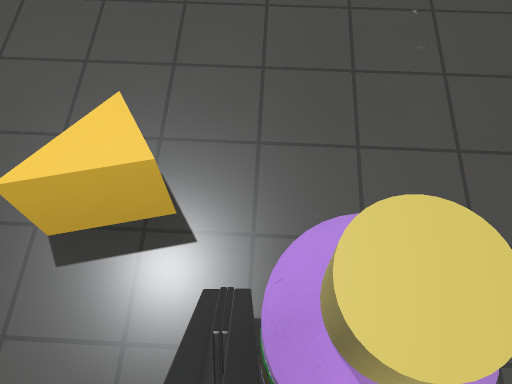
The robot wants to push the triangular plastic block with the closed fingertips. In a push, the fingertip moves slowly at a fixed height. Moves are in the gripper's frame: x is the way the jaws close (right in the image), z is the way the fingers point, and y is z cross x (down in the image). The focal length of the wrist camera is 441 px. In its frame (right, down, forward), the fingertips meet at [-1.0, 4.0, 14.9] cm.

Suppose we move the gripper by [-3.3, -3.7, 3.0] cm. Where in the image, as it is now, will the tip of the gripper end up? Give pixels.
[145, 186]

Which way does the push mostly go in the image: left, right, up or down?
up

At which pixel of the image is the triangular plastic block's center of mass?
[109, 174]

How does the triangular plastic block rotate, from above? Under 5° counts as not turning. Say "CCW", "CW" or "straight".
CCW
